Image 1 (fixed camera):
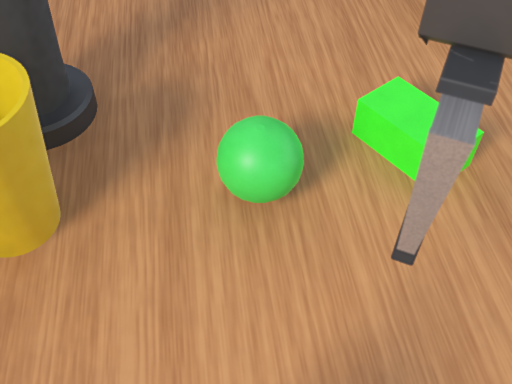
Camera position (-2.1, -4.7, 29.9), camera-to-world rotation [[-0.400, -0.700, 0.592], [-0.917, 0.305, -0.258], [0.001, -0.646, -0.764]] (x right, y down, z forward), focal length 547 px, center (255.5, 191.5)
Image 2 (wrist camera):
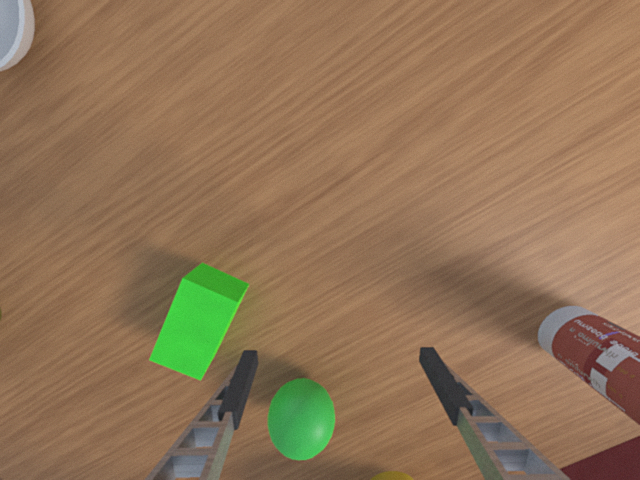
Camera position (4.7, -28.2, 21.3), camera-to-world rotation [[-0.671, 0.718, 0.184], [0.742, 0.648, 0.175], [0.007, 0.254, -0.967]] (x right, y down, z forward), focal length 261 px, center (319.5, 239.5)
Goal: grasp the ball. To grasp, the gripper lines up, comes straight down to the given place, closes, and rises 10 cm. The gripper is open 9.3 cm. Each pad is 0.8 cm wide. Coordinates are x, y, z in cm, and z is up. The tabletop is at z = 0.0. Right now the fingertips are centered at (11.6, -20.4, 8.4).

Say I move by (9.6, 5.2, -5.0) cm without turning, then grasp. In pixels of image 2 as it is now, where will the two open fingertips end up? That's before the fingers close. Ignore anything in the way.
(248, 422) and (355, 420)

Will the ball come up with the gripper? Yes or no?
Yes
